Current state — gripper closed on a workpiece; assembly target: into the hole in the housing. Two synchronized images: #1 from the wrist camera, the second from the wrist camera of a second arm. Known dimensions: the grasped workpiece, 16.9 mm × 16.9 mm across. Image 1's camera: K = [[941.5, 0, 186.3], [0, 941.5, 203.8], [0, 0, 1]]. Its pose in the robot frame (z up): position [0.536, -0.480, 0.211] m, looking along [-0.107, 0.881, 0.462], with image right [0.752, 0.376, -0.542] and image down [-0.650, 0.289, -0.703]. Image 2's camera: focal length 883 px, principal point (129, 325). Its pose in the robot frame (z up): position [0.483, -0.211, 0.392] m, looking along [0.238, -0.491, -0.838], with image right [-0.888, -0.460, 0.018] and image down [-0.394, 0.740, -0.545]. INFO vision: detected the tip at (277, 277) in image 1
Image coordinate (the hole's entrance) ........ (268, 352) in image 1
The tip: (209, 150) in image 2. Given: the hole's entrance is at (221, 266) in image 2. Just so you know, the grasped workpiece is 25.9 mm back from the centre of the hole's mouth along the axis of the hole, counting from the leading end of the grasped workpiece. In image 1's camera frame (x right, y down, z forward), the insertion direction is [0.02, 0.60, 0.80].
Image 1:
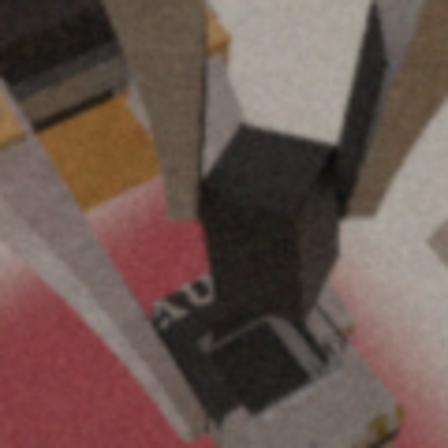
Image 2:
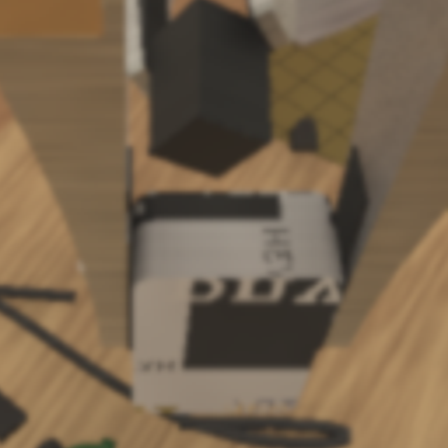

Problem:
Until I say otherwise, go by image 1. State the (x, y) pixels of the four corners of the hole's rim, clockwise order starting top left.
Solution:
(197, 338), (280, 291), (340, 366), (254, 419)
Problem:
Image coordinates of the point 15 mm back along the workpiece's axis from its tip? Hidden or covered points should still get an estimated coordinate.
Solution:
(272, 219)
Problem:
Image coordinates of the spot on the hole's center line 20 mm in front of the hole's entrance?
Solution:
(273, 300)
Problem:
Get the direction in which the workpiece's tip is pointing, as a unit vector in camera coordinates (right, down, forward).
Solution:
[0.13, 0.70, 0.70]
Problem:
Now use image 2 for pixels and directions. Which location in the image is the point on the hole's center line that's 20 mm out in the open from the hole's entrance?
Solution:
(215, 176)
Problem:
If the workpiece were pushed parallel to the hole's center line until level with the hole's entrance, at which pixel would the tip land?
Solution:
(215, 264)
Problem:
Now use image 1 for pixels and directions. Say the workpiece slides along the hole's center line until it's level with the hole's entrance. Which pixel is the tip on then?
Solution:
(270, 347)
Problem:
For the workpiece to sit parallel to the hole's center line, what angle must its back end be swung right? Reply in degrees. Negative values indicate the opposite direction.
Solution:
7
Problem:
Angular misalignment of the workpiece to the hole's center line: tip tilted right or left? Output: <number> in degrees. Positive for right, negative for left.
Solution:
7
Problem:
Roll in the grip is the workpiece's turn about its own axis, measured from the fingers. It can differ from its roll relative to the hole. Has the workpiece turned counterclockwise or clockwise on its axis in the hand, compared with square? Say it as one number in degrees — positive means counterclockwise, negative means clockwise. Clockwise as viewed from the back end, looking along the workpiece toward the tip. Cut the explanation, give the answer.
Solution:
-28
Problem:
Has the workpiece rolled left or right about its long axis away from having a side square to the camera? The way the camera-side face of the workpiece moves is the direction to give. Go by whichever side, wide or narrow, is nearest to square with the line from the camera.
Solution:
left
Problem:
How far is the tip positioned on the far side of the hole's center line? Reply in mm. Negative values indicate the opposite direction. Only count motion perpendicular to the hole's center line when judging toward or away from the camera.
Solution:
1.1
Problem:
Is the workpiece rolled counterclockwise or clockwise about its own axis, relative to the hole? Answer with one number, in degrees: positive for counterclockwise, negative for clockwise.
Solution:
32
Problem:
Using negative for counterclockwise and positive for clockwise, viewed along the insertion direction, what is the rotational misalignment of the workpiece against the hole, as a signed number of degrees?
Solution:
-32°
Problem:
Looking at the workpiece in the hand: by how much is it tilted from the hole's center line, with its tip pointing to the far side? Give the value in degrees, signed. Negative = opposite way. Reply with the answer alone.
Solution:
-7
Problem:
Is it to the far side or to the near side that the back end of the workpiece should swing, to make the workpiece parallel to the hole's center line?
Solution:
near side
